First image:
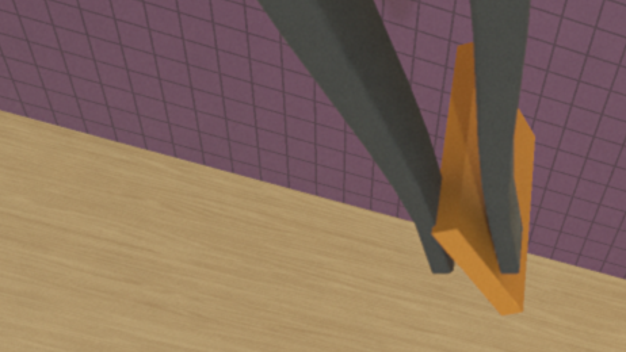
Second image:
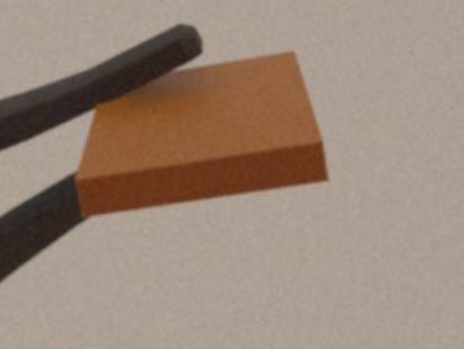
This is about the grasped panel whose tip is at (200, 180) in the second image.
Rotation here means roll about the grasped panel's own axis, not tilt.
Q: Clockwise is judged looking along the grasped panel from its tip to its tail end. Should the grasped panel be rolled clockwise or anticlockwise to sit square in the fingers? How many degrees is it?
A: Anticlockwise, 17 deg
